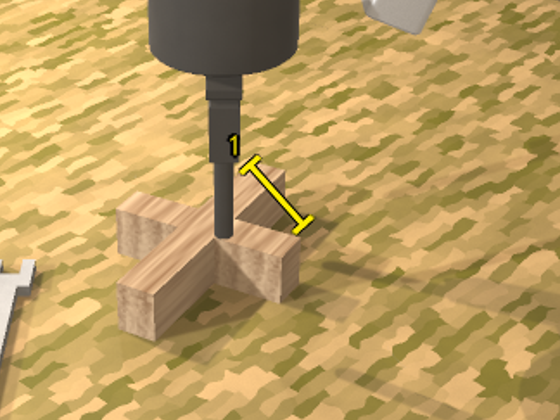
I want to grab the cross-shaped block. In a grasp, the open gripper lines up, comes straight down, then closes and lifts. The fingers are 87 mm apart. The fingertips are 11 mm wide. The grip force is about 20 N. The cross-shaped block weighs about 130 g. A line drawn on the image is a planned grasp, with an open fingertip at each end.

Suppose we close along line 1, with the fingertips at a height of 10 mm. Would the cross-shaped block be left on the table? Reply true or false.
true
